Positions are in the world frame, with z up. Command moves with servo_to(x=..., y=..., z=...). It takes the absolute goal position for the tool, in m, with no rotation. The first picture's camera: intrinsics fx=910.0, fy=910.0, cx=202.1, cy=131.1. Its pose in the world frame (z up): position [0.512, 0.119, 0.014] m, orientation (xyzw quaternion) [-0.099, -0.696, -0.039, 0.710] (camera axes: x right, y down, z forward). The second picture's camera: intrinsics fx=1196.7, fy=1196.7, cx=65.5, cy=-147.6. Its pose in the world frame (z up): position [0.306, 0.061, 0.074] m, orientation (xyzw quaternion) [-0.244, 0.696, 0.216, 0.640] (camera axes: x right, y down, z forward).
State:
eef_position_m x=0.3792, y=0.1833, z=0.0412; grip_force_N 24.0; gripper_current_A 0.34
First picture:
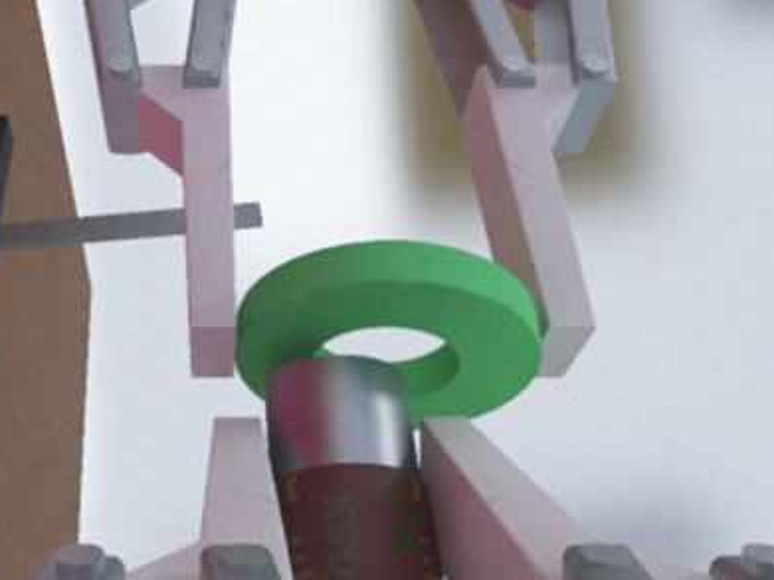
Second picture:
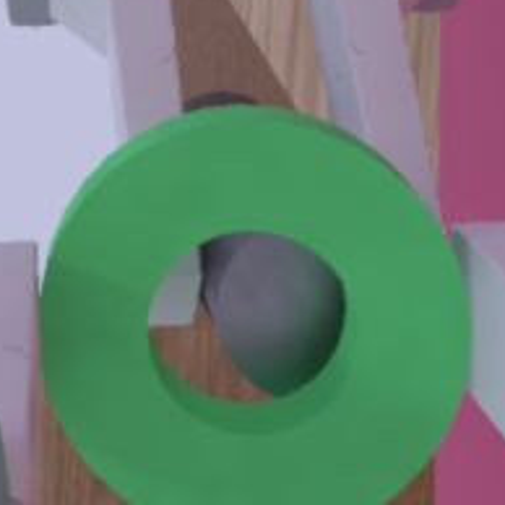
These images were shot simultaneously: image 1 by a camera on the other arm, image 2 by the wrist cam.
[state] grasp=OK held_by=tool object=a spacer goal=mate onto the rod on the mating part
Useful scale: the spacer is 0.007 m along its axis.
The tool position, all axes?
x=0.3792, y=0.1833, z=0.0412
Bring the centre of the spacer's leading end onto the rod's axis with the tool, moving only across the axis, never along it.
servo_to(x=0.3779, y=0.1840, z=0.0333)
